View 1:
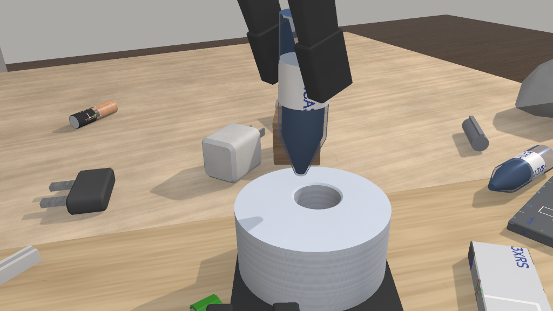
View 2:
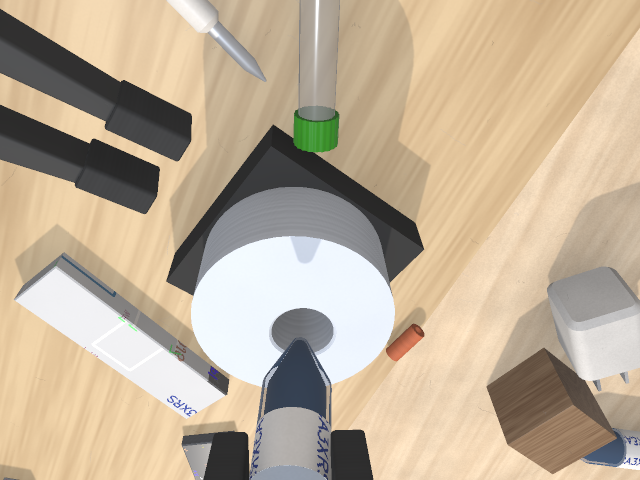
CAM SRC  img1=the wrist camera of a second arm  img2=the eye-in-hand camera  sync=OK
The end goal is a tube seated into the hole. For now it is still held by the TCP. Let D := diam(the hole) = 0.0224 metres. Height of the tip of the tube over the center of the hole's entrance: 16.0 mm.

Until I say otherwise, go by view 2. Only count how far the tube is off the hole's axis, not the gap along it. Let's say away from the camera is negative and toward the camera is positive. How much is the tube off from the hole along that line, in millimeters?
+10.9 mm
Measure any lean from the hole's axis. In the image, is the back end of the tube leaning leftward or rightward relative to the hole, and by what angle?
Leftward, 3°
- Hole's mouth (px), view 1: (317, 195)
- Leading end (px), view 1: (300, 173)
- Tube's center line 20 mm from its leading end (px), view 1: (302, 132)
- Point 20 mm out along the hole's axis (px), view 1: (317, 157)
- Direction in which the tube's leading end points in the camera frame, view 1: [-0.01, 0.88, 0.48]
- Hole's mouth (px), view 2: (302, 333)
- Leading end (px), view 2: (300, 342)
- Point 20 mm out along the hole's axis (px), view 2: (303, 375)
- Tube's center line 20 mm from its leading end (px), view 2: (296, 391)
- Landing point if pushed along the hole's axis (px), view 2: (299, 310)
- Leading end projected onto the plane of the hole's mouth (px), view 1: (300, 203)
